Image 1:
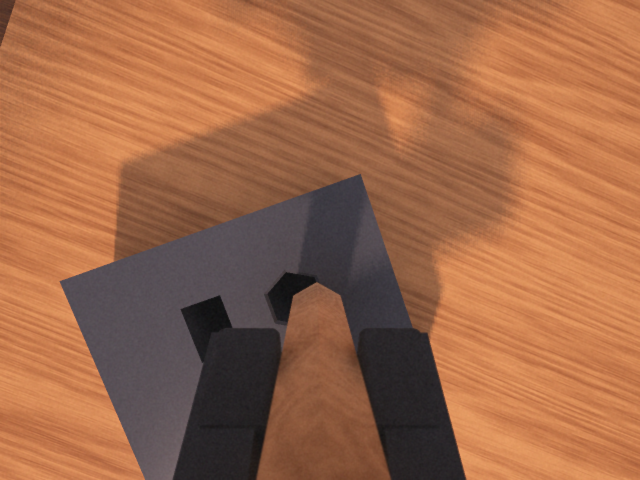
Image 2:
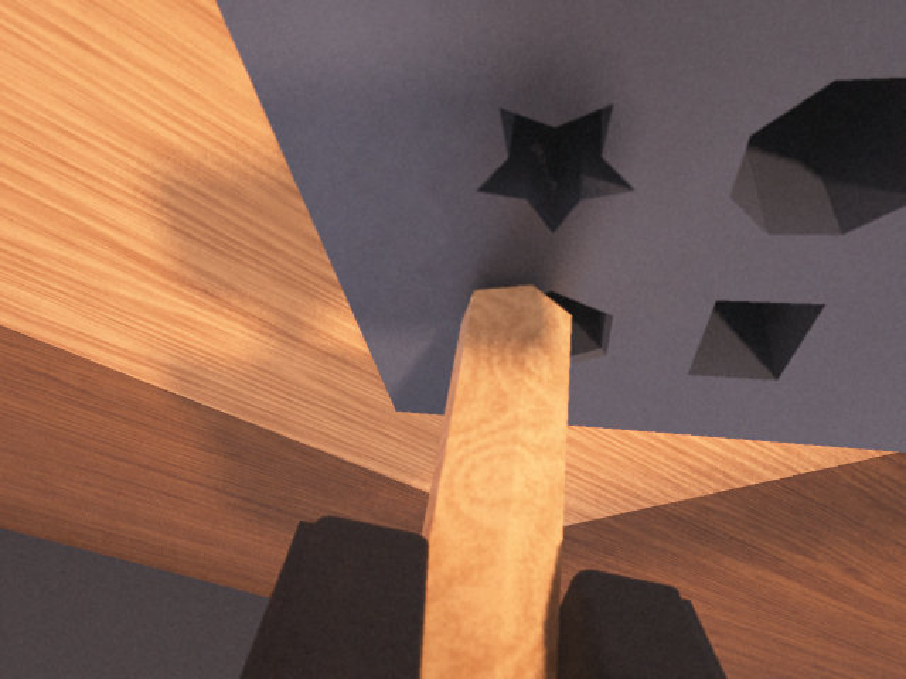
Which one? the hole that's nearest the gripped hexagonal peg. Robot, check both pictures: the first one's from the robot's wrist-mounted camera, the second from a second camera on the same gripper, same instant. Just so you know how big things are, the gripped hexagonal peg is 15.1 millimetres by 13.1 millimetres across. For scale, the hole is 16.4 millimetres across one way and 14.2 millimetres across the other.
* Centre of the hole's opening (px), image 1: (295, 299)
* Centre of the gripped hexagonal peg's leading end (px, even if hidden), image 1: (316, 307)
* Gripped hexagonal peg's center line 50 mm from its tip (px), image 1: (319, 400)
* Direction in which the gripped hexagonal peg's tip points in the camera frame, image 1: [-0.02, -0.10, 0.99]
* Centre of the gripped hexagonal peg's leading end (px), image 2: (515, 314)
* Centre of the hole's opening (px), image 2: (551, 333)
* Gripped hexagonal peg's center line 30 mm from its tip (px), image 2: (488, 540)
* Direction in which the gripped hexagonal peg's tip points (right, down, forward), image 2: [0.16, -0.80, 0.58]
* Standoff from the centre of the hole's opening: 0.1 mm
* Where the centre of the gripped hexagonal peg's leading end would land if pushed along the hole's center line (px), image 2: (515, 313)
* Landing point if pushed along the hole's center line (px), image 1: (316, 307)

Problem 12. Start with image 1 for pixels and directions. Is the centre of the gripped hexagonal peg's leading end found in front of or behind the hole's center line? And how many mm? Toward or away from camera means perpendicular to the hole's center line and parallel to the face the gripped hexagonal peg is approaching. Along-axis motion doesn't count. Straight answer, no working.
Behind, 1.9 mm

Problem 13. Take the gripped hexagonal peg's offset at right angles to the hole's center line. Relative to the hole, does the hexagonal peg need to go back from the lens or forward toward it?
Forward toward the lens, 1.9 mm.

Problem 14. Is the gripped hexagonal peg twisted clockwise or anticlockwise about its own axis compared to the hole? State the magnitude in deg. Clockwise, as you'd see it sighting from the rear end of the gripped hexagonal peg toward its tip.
Clockwise, 20°

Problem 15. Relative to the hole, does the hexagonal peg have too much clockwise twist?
Yes.
